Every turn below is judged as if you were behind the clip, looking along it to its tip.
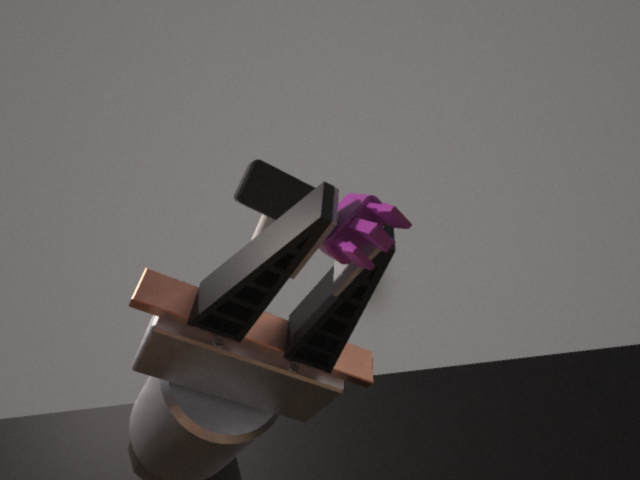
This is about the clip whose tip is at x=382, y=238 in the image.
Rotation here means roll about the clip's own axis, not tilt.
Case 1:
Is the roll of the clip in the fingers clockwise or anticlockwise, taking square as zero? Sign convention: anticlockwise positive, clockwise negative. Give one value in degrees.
+19.5
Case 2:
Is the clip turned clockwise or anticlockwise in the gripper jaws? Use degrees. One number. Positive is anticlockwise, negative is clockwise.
+19.5
